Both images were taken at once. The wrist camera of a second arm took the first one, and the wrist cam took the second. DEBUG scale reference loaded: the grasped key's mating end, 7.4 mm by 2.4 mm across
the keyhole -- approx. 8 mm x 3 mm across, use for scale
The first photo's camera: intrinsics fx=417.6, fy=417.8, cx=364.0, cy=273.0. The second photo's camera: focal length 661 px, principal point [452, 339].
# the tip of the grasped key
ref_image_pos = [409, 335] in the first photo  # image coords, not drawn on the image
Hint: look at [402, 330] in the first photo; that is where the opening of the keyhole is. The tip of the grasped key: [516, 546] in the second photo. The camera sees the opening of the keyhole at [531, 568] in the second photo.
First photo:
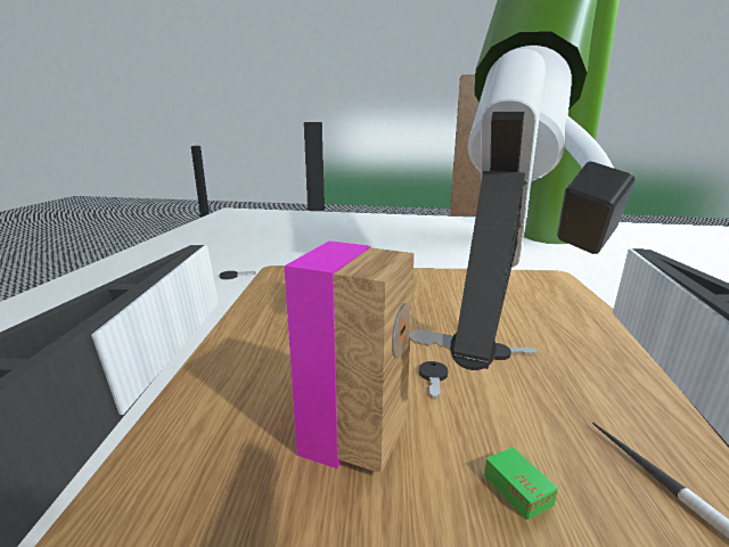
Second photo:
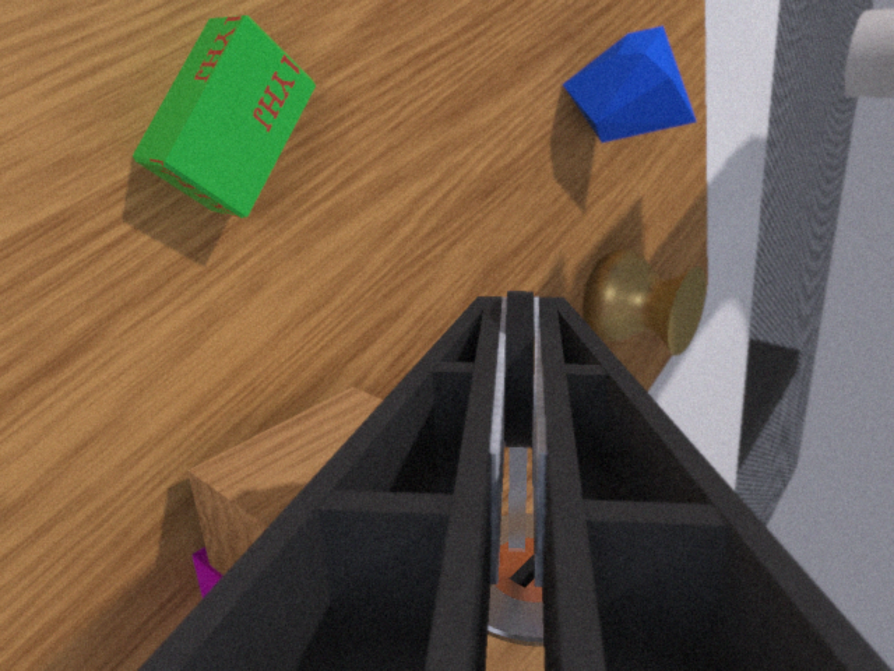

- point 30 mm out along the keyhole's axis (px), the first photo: [465, 342]
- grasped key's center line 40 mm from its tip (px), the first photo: [494, 352]
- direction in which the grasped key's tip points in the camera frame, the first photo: [-0.92, -0.13, 0.36]
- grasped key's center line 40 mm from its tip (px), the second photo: [520, 300]
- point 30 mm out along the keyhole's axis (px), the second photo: [536, 396]
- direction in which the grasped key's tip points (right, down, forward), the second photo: [0.03, 0.91, 0.41]
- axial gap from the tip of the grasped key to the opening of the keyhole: 3.4 mm
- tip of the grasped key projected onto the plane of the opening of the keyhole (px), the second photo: [516, 563]
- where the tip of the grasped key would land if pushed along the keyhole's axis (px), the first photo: [402, 334]
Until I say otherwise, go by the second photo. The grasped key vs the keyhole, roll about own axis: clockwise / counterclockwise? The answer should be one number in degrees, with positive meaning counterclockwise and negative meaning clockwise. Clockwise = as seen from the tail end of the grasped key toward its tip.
35
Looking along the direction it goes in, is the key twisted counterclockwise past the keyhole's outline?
Yes.
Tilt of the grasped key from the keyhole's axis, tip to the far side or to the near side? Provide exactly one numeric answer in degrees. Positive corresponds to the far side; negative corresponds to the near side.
0
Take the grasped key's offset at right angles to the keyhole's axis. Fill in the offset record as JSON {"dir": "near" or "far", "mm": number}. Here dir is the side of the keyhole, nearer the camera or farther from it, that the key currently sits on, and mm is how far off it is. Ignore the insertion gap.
{"dir": "far", "mm": 0.8}
